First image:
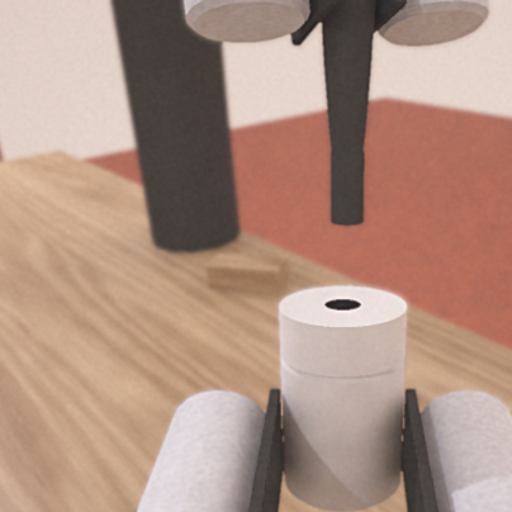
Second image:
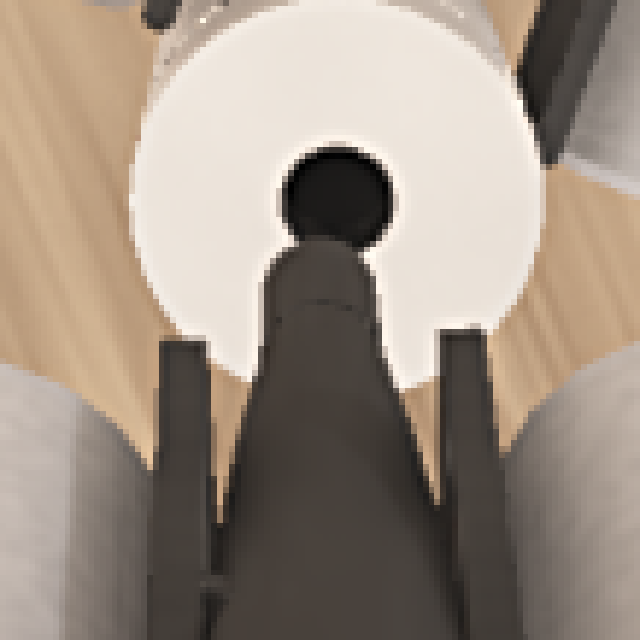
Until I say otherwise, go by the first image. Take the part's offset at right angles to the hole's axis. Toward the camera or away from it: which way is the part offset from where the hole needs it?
Away
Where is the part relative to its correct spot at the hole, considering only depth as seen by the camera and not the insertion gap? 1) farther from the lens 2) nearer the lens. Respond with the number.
1
